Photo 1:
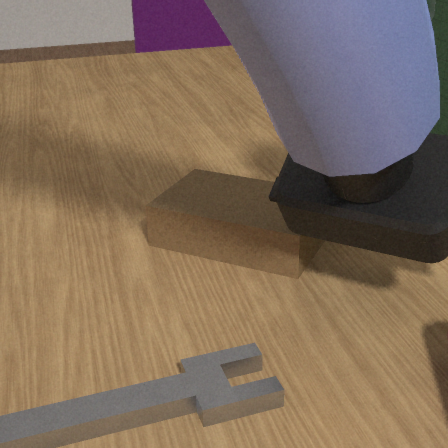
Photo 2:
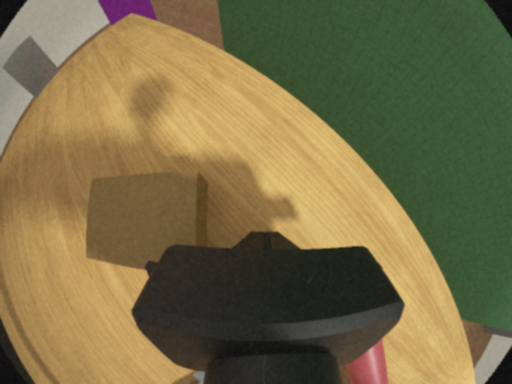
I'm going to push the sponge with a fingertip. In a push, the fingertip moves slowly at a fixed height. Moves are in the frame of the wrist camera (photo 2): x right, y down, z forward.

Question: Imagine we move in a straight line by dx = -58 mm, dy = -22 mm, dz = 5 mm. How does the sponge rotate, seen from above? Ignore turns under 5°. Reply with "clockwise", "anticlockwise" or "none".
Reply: anticlockwise

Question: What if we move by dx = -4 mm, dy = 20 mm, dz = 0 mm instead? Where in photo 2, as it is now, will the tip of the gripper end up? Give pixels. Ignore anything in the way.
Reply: (258, 260)

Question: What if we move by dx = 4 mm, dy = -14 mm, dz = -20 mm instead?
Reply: (273, 217)

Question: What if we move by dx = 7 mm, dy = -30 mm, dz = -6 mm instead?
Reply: (275, 190)

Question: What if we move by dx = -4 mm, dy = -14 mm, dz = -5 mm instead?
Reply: (258, 215)
